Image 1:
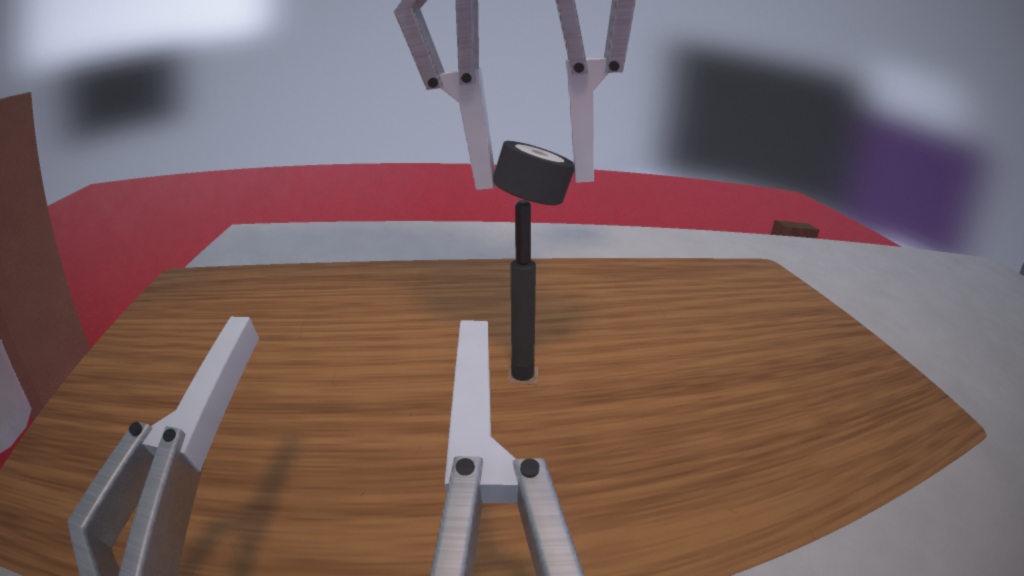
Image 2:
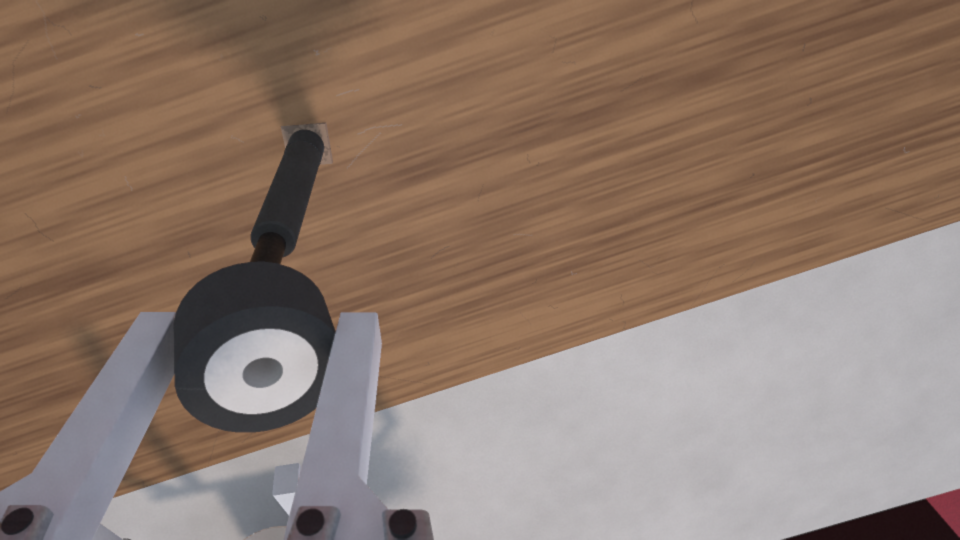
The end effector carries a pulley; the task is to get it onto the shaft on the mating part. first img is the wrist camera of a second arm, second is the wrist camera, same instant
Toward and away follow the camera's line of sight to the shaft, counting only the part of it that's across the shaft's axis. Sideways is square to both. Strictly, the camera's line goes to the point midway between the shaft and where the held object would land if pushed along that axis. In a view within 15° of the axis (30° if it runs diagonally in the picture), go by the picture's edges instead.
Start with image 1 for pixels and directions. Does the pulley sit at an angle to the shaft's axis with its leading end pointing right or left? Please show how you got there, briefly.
Leading end at (527, 191)
10 mm back along its center line: (533, 171)
If it were straight, that would be at (527, 170)
The difference has a component of 6.5 px right
At about 2.14 px/mm, that's 6.5 / 2.14 = 3.0 mm
Its back end leans asin(3.0 / 10) = 17° that way, so its leading end points left
=> Left
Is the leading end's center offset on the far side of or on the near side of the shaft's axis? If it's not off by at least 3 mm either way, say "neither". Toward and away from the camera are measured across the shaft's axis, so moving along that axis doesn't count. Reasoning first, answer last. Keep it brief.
Image 1: leading end at (527, 191), shaft at (523, 201)
Image 2: leading end at (253, 322), shaft at (249, 308)
Let g be the gap along the axis, d the offset away from image 1's camera, and s the offset to the right in image 1
s ≈ 2.1 mm
In image 1 it looks 4.9 mm out along the axis: 0.96 g + 0.27 d = 4.9
In image 2 it looks 2.8 mm out along the axis: 0.64 g - 0.67 d - 0.38 s = 2.8
Solving: g = 5.2 mm, d = -0.4 mm
=> neither
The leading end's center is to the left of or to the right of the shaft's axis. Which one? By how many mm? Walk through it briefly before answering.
Leading end at (527, 191), shaft at (523, 201)
Gap along the axis ≈ 5.2 mm
Pushed straight on, it lands at (527, 201)
Its miss has a component of 4.5 px right
Scale that way ≈ 2.1 px/mm
Offset = 4.5 / 2.1 = 2.1 mm
=> Right, 2.1 mm
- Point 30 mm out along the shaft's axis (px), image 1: (522, 139)
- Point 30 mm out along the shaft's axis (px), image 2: (218, 396)
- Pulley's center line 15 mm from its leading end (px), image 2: (260, 360)
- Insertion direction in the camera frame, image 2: [-0.09, -0.56, 0.82]
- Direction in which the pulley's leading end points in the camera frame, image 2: [-0.38, -0.51, 0.77]
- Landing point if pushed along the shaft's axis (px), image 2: (258, 309)
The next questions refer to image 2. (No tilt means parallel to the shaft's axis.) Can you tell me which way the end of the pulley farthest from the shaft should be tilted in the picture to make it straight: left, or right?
Left
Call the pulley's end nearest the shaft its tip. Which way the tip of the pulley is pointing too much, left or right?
It points too much to the left.
